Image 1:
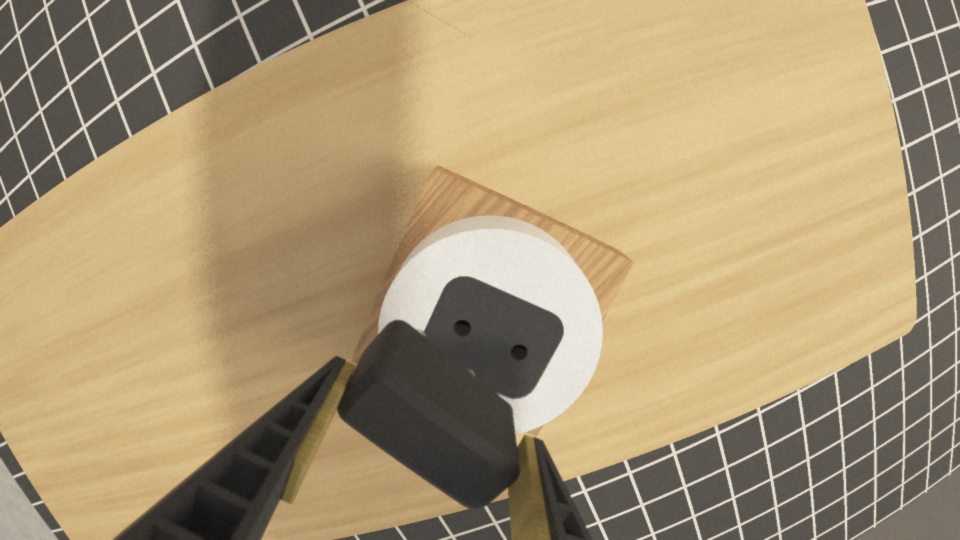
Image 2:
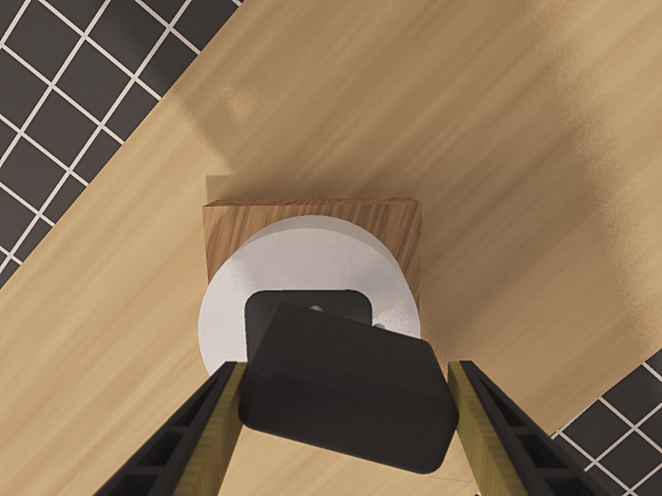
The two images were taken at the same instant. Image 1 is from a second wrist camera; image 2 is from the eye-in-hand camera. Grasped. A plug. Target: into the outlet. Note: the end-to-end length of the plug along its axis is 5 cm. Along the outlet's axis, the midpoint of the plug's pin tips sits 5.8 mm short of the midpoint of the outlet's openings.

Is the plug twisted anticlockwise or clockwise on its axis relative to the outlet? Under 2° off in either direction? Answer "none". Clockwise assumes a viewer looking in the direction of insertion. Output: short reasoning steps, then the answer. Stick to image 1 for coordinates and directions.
Across its leading end, its midline runs from [412, 330] to [472, 378]
Matched to the outlet, that would run from [406, 339] to [479, 370]
So it's rolled about 17° clockwise
=> clockwise

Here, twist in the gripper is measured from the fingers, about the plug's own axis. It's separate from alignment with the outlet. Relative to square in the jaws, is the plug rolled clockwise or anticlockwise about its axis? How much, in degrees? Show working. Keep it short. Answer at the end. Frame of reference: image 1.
Across its leading end, its midline runs from [412, 330] to [472, 378]
Square in the fingers, that would run from [406, 339] to [479, 370]
So it's rolled about 17° clockwise
=> 17° clockwise

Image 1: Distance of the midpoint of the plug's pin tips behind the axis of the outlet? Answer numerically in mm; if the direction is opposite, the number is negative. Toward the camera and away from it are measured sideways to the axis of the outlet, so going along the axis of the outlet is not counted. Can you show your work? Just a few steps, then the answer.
Image 1: leading end at [443, 355], outlet at [491, 340]
Image 2: leading end at [347, 321], outlet at [308, 338]
Let g be the gap along the axis, d the offset away from image 1's camera, and s the offset to the right in image 1
s ≈ -14.0 mm
In image 1 it looks 3.6 mm out along the axis: 0.38 g + 0.92 d + 0.11 s = 3.6
In image 2 it looks -6.9 mm out along the axis: 0.41 g - 0.76 d + 0.5 s = -6.9
Solving: g = 6.0 mm, d = 3.1 mm
=> 3.1
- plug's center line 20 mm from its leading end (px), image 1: [438, 385]
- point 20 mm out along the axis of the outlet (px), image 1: [492, 368]
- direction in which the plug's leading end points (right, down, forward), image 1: [0.00, -0.25, 0.97]
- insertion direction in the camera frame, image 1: [0.00, -0.25, 0.97]
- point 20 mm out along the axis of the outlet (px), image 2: [303, 369]
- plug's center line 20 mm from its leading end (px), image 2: [347, 351]
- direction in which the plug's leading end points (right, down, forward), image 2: [0.03, -0.23, 0.97]
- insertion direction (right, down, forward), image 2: [0.03, -0.23, 0.97]
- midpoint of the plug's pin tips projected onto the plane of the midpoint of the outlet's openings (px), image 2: [347, 313]
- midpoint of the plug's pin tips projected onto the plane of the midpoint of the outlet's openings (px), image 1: [444, 347]

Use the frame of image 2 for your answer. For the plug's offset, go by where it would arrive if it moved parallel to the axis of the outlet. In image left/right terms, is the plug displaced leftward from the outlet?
No

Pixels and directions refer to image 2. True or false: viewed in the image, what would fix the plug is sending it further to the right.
False
